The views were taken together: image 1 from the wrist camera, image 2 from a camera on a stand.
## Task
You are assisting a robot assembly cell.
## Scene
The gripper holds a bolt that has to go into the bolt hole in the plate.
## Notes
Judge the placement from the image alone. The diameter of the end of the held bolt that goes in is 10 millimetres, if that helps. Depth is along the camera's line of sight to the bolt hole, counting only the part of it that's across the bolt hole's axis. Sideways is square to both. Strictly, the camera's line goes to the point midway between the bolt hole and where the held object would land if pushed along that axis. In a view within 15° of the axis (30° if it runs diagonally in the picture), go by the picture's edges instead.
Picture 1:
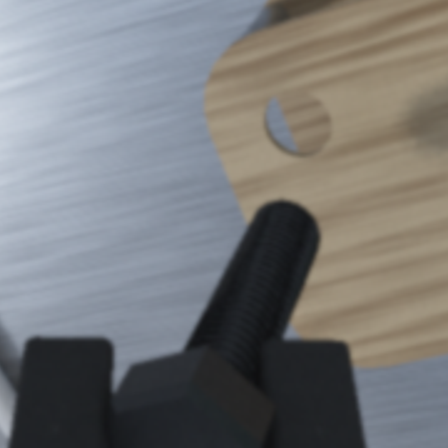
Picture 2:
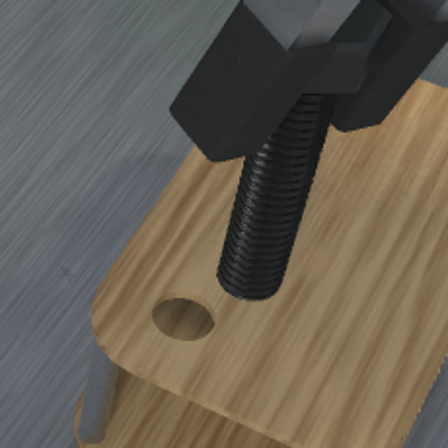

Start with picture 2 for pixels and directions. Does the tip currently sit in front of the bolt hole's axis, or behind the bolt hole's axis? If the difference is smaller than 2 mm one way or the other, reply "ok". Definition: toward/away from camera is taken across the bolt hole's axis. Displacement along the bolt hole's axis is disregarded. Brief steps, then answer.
Picture 2: tip at (248, 278), bolt hole at (183, 315)
Picture 1: tip at (286, 232), bolt hole at (297, 124)
Let g be the gap along the axis, d the offset away from picture 2's camera, and s the offset to the right in picture 2
s ≈ 8.3 mm
In picture 2 it looks 7.7 mm out along the axis: 0.64 g + 0.77 d - 0.02 s = 7.7
In picture 1 it looks 13.1 mm out along the axis: 0.45 g - 0.8 d + 0.4 s = 13.1
Solving: g = 16.1 mm, d = -3.2 mm
Answer: in front
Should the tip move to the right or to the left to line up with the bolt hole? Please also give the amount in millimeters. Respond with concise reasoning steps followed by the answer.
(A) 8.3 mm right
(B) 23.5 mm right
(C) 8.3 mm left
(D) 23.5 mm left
Tip at (248, 278), bolt hole at (183, 315)
Gap along the axis ≈ 16.1 mm
Pushed straight in, it lands at (230, 342)
Its miss has a component of 52.1 px to the right
Scale that way ≈ 6.3 px/mm
Offset = 52.1 / 6.3 = 8.3 mm
Answer: C
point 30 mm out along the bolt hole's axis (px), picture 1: (242, 219)
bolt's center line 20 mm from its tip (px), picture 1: (251, 307)
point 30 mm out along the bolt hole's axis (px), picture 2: (214, 189)
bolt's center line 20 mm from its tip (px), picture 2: (274, 184)
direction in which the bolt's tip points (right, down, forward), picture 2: [0.01, 0.63, 0.78]
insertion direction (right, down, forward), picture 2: [0.02, 0.60, 0.80]
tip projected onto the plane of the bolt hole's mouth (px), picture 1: (312, 180)
